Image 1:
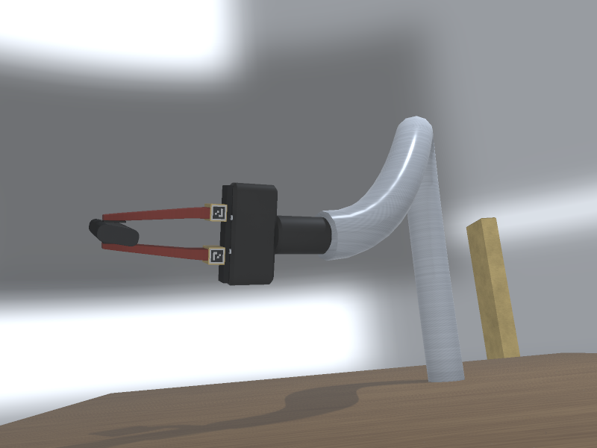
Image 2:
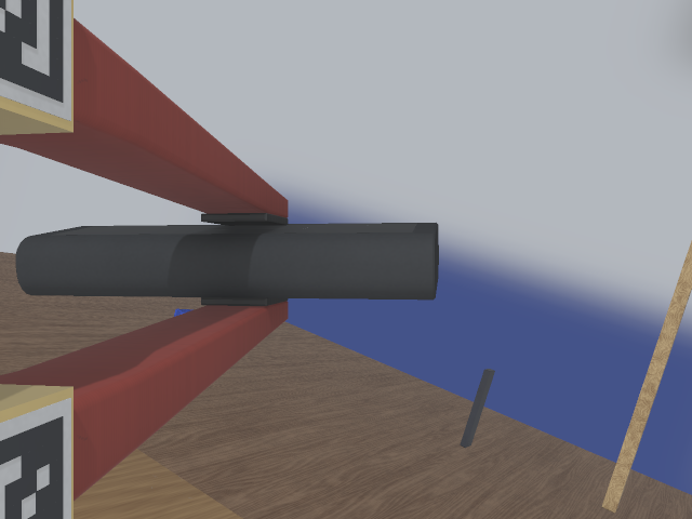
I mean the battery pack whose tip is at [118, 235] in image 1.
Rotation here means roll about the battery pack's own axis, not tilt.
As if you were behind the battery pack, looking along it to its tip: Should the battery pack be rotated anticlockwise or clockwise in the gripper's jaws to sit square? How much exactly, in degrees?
clockwise, 9.3°

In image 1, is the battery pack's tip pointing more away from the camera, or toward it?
toward

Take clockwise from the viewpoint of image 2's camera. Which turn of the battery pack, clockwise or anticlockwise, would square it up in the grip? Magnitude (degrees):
clockwise, 9.3°

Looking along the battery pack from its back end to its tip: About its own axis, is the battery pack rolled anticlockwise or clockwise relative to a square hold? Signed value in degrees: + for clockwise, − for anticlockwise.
-9.3
